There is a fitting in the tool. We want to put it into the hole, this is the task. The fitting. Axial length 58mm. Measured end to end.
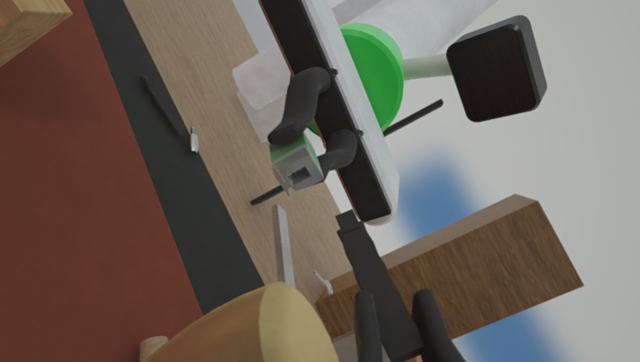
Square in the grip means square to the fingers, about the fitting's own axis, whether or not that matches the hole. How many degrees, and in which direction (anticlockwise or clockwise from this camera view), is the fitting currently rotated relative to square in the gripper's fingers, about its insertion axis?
18°, anticlockwise
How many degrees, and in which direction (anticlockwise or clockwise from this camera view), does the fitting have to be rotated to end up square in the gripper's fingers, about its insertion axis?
18°, clockwise
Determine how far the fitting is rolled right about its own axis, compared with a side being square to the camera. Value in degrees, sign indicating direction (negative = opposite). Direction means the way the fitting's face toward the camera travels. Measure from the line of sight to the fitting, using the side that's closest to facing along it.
2
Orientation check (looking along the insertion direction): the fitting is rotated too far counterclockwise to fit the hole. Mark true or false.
False
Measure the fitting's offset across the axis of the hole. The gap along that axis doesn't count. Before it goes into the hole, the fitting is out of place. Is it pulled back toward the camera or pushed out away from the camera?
Pushed out
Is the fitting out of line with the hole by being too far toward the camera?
No
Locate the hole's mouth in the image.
x=299, y=176
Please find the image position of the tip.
x=345, y=216
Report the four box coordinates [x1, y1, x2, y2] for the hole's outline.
[287, 167, 310, 185]
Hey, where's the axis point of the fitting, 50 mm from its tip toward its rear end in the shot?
x=396, y=329
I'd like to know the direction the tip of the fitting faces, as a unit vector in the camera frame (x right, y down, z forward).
[-0.22, -0.51, 0.83]
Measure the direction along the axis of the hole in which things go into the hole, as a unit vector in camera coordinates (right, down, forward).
[-0.17, -0.52, 0.84]
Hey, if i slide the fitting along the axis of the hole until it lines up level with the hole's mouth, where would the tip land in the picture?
x=340, y=203
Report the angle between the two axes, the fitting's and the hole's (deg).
3 deg
